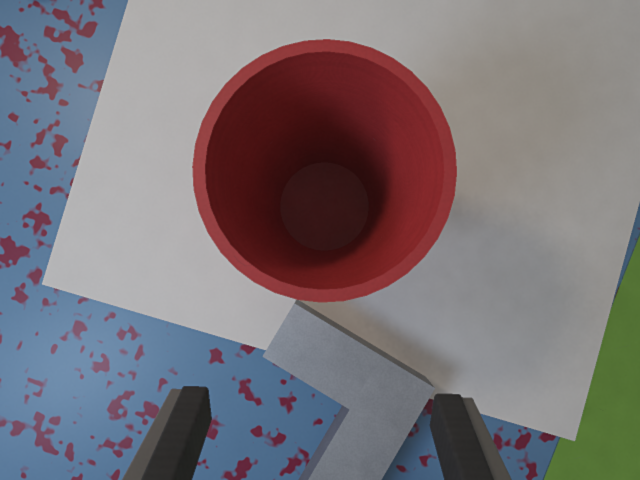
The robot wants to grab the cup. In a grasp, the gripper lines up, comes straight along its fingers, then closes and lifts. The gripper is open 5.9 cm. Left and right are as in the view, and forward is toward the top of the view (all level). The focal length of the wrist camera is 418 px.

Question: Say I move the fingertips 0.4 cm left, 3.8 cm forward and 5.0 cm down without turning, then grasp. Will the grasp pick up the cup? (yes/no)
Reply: no

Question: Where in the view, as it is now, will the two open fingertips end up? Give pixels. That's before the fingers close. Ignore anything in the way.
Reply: (235, 257) and (386, 261)

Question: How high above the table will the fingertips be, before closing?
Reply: 4.9 cm

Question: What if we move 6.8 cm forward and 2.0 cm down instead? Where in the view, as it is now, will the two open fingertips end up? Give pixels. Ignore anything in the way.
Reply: (229, 164) and (414, 169)
